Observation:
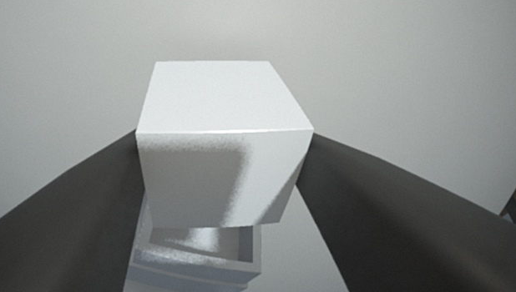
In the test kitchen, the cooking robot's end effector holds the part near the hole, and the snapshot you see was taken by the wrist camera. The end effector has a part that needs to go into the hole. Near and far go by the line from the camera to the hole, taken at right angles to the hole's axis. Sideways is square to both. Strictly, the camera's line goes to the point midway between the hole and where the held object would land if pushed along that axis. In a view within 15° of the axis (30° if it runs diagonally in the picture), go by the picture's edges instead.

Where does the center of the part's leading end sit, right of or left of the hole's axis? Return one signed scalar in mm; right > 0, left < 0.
-5
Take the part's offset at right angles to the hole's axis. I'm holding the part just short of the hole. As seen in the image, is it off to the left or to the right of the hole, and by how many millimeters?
To the left, 5 mm
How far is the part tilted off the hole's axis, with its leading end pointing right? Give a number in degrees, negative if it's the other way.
15
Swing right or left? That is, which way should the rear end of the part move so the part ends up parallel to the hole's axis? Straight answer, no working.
Right
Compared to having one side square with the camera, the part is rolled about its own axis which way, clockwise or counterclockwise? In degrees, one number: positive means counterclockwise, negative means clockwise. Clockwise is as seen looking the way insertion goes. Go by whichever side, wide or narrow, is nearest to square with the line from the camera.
7
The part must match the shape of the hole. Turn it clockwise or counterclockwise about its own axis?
Clockwise
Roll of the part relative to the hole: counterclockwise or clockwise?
Counterclockwise
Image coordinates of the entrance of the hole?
(207, 211)
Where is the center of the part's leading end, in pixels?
(213, 181)
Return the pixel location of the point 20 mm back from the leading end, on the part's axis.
(215, 149)
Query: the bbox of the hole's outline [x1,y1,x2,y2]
[148, 164, 252, 263]
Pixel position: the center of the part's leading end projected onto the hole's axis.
(224, 182)
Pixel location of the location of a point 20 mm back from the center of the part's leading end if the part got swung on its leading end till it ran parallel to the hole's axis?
(227, 153)
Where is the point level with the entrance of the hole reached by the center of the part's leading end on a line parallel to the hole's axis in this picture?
(198, 210)
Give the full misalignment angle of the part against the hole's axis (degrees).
15
